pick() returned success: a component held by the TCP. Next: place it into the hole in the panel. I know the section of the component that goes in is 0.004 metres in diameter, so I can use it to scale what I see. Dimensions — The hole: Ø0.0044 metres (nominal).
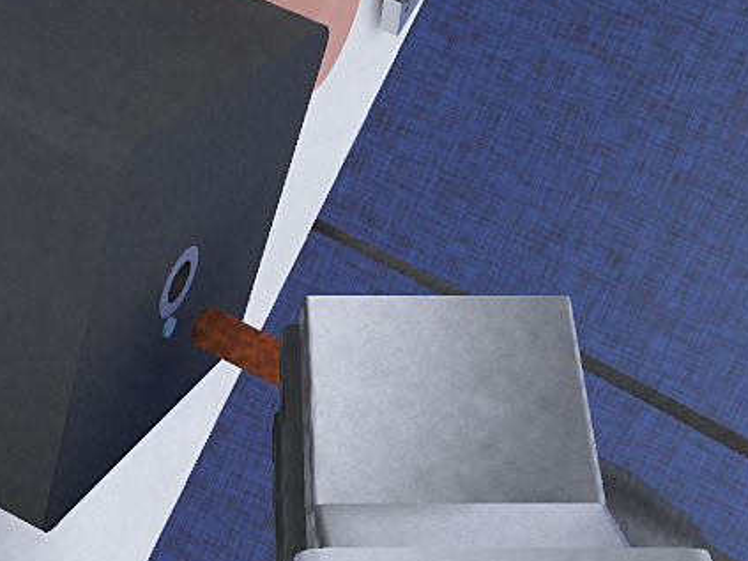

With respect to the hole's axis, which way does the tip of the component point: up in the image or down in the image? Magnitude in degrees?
0.8° up
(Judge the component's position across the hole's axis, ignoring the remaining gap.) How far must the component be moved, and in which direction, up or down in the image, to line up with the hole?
2.7 mm up
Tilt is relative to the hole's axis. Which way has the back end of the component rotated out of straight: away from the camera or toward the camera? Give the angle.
Toward the camera, 2.1°
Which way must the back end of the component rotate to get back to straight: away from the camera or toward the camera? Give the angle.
Away from the camera, 2.1°
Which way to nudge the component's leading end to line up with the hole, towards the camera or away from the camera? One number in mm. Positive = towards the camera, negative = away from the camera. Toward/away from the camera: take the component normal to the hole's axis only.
2.0
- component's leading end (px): [199, 323]
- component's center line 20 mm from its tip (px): [389, 418]
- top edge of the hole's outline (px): [188, 260]
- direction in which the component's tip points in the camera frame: [-0.86, -0.45, 0.25]
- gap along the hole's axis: 2.9 mm
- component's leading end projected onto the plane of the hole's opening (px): [172, 310]
